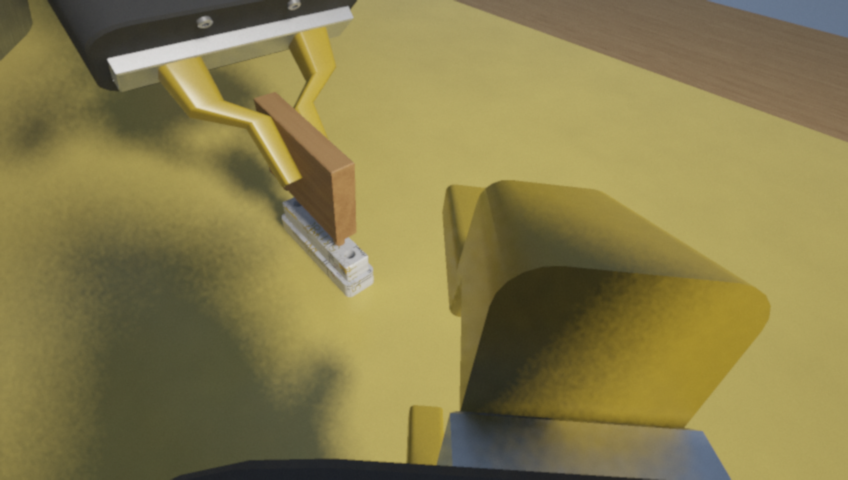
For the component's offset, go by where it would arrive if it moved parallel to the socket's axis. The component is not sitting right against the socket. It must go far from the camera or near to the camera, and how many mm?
Near to the camera, by 7.1 mm.

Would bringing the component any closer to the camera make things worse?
No

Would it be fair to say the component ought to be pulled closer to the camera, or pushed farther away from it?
pulled

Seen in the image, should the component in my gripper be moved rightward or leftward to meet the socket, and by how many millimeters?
Rightward, 3.5 mm

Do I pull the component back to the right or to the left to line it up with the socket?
right

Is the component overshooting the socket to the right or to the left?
left

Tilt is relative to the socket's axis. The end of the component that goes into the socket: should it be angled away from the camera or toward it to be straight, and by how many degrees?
Toward the camera, 4.1°

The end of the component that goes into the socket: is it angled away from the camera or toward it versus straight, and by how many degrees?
Away from the camera, 4.1°

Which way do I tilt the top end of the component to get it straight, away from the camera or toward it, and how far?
Away from the camera, 4.1 degrees

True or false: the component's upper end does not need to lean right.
true

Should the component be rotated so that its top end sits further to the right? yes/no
no
